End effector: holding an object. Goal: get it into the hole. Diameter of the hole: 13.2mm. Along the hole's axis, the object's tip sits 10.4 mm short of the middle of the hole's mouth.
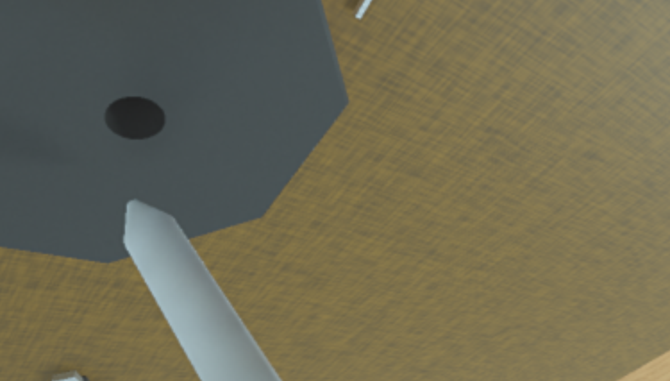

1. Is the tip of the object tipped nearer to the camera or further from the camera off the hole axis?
further
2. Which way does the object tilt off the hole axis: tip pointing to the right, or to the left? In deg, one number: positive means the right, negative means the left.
-21
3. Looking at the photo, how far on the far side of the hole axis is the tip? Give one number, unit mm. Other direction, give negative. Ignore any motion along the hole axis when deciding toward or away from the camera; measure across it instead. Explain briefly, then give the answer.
Tip at [133, 204], hole at [135, 118]
Gap along the axis ≈ 10.4 mm
Pushed straight in, it lands at [133, 173]
Its miss has a component of 54.5 px further from the camera
Scale that way ≈ 3.0 px/mm
Offset = 54.5 / 3.0 = 18.2 mm
So: 18.2
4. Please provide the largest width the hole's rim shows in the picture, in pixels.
61 px
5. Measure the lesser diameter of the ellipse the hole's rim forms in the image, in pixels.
43 px
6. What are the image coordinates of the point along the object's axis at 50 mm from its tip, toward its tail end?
[229, 362]
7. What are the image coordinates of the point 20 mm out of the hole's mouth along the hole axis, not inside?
[134, 182]
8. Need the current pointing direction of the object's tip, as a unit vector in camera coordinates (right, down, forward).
[-0.58, -0.58, 0.57]
